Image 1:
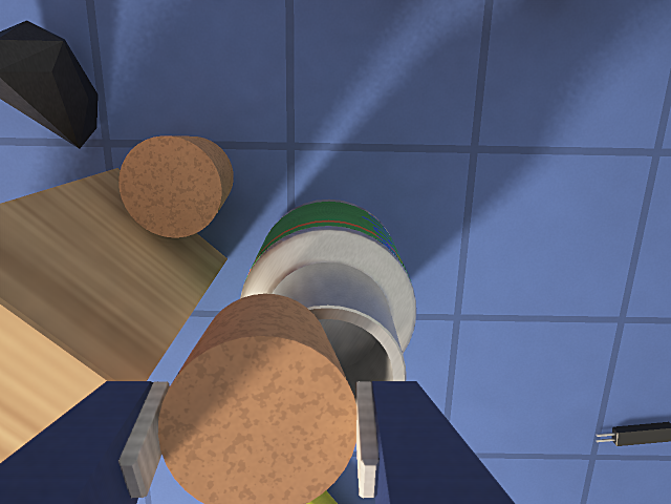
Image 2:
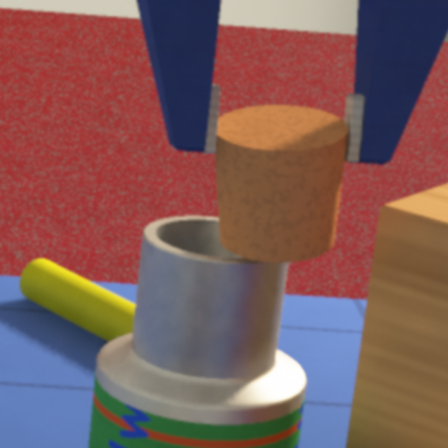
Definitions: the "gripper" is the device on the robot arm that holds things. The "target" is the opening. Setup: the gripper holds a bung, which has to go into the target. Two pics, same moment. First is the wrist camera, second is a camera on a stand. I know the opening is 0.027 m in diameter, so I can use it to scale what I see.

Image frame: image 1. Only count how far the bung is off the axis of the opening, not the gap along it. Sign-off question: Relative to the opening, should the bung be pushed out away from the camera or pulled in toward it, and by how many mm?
Out away from the camera, 6 mm
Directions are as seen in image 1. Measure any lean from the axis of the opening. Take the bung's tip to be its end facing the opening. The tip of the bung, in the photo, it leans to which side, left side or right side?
left
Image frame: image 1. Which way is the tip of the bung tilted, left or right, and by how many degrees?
Left, 5 degrees
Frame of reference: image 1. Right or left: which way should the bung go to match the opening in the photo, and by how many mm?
Right, 13 mm
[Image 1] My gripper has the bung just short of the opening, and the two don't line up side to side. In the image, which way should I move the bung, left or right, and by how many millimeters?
Right, 13 mm
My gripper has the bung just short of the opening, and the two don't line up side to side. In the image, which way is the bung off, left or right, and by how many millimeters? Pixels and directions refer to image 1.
Left, 13 mm
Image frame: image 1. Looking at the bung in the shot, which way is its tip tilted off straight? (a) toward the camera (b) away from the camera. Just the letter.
b
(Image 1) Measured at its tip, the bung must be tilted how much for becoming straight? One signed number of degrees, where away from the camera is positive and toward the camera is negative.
-6°
